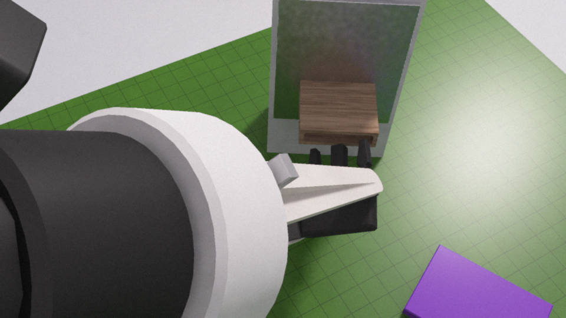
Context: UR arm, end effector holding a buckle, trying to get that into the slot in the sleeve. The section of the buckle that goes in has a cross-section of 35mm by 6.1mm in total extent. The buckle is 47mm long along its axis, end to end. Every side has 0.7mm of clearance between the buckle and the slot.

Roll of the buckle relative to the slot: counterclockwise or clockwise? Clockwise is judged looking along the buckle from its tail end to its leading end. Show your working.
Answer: Across its leading end, its midline runs from (312, 151) to (367, 141)
Matched to the slot, that would run from (309, 144) to (369, 148)
So it's rolled about 31° counterclockwise
Answer: counterclockwise
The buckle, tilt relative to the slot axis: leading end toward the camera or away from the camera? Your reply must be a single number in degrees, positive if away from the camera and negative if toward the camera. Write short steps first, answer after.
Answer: If it were straight, the buckle would be seen about 53° from end-on
It's seen about 65° from end-on
Its tail end leans 65 - 53 = 12° away from the camera, so its leading end points toward the camera
Answer: -12
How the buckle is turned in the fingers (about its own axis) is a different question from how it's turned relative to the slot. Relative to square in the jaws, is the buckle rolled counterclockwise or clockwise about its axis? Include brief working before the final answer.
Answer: Across its leading end, its midline runs from (312, 151) to (367, 141)
Square in the fingers, that would run from (315, 153) to (364, 138)
So it's rolled about 12° clockwise
Answer: clockwise
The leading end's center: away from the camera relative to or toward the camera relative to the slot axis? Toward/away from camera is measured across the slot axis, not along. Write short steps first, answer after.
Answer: Leading end at (339, 146), slot at (338, 138)
Gap along the axis ≈ 3.1 mm
Pushed straight in, it lands at (339, 141)
Its miss has a component of 2.9 px away from the camera
Scale that way ≈ 1.17 px/mm
Offset = 2.9 / 1.17 = 2.5 mm
Answer: away
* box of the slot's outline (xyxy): [303, 132, 374, 144]
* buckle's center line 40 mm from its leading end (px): (338, 218)
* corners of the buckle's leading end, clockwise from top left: (309, 149), (365, 138), (369, 143), (314, 153)
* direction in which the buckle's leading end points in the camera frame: [0.05, -0.91, 0.41]
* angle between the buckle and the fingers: 67°
